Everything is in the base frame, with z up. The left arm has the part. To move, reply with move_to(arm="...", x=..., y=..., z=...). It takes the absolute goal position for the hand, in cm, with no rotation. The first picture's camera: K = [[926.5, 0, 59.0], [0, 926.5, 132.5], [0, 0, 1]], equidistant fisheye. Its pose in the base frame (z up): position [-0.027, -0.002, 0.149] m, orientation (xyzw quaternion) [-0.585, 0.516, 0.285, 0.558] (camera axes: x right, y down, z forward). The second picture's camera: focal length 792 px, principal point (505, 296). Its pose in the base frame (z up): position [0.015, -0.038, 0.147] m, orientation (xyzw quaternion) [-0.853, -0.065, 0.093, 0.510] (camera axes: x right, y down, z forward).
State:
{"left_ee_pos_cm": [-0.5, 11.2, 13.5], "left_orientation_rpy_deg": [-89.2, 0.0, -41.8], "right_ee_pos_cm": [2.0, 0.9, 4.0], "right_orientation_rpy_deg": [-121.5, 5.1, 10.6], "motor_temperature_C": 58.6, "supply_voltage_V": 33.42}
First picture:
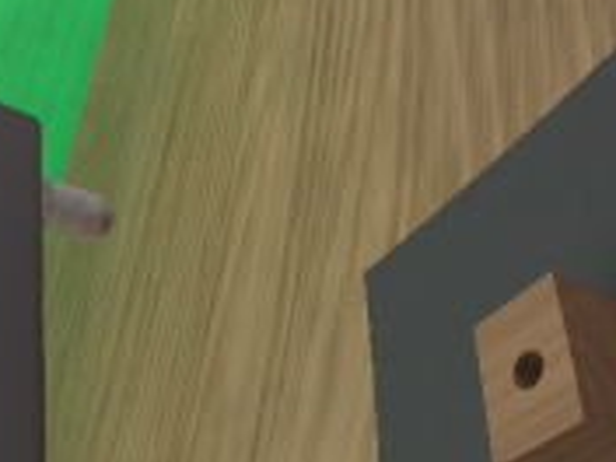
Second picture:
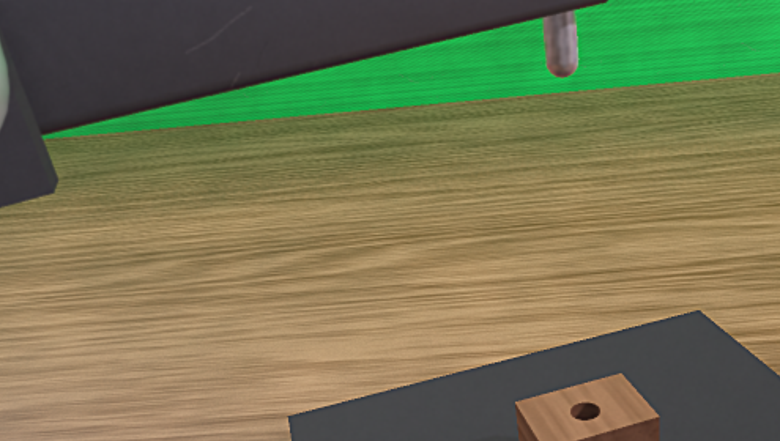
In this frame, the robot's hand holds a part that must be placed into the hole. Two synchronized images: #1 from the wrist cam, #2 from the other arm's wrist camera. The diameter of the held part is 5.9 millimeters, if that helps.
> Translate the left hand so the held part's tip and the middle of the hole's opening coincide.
move_to(arm="left", x=-0.4, y=11.2, z=6.1)
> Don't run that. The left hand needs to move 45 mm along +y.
move_to(arm="left", x=-0.5, y=15.7, z=13.5)
